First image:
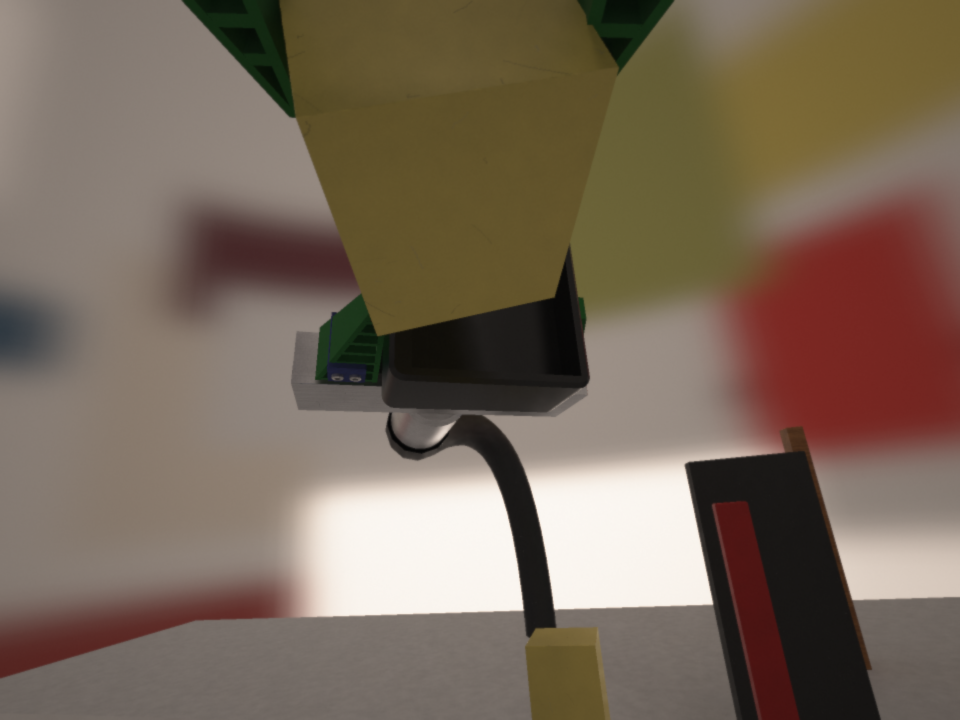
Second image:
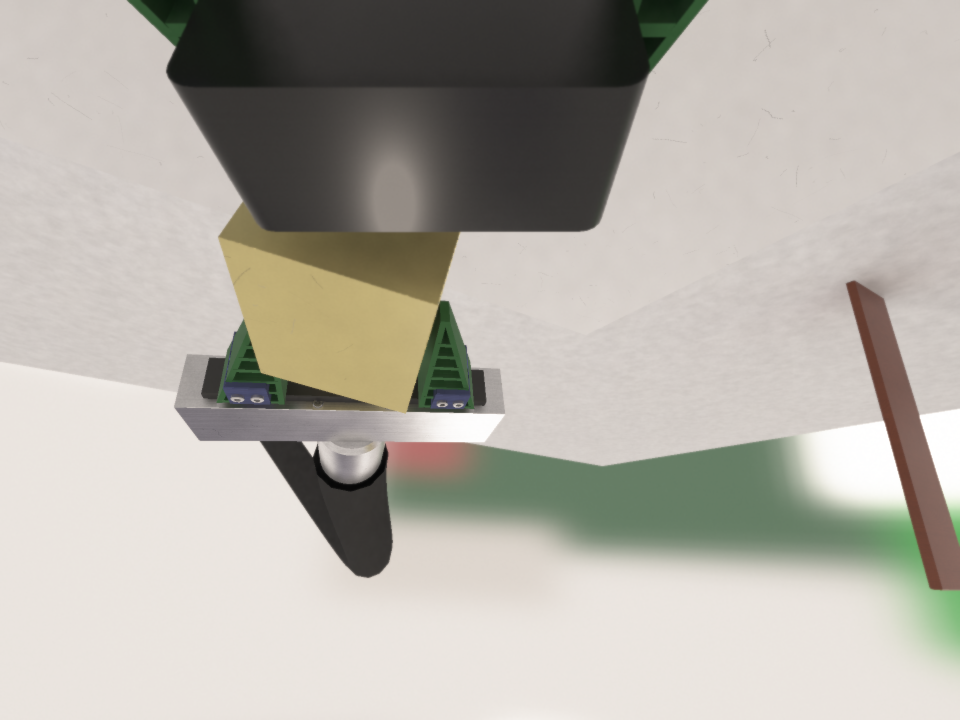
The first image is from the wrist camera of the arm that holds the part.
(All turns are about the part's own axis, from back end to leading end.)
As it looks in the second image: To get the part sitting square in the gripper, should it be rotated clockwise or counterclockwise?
Counterclockwise
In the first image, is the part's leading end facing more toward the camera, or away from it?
Away
